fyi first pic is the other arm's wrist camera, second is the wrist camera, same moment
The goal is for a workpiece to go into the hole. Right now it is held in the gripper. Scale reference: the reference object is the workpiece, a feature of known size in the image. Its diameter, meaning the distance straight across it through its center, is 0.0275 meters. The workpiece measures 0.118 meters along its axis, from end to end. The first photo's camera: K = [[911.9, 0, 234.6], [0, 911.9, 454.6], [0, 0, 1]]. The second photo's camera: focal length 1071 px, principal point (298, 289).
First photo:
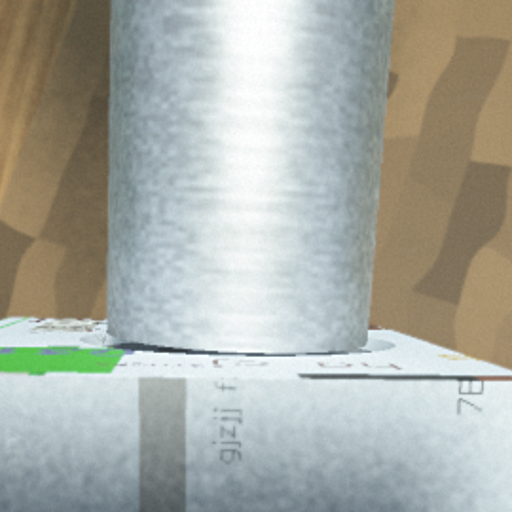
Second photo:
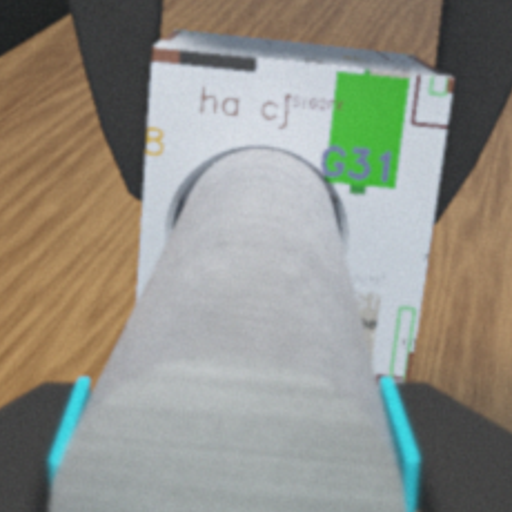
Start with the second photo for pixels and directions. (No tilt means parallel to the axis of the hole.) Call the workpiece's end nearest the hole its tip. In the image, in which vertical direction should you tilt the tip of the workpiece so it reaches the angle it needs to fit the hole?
Up

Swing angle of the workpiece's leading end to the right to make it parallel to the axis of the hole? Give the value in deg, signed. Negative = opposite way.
-1

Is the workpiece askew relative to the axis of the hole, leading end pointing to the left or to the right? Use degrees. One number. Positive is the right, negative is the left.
+1

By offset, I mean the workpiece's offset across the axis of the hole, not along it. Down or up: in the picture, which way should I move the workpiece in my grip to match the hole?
down

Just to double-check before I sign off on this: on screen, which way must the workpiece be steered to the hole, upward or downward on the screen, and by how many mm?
Downward, 3 mm

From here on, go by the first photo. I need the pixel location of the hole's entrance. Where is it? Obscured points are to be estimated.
(237, 340)

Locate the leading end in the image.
(236, 335)

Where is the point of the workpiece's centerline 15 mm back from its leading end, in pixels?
(243, 188)

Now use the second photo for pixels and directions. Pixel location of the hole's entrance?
(256, 237)

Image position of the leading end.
(259, 223)

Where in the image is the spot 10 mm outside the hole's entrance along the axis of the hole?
(256, 251)

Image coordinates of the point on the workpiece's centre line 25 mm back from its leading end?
(256, 253)

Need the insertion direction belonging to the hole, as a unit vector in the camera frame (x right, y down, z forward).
[-0.04, -0.29, 0.96]

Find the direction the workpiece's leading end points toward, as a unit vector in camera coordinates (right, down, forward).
[-0.01, -0.26, 0.97]

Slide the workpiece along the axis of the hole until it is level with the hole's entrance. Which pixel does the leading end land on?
(259, 222)

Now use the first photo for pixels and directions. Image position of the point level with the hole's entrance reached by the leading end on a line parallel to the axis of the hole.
(236, 342)

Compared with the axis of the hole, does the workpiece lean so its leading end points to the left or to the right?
Left

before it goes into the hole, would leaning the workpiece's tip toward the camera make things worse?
no

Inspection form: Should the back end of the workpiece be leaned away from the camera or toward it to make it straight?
The back end should be leaned 2° away from the camera.
